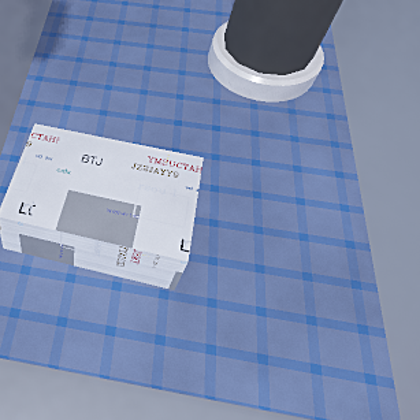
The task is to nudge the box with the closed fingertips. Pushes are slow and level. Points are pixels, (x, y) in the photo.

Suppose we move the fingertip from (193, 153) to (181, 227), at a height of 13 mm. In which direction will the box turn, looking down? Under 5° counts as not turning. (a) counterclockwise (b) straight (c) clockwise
c

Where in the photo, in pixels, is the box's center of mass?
(101, 203)

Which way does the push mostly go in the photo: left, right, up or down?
down
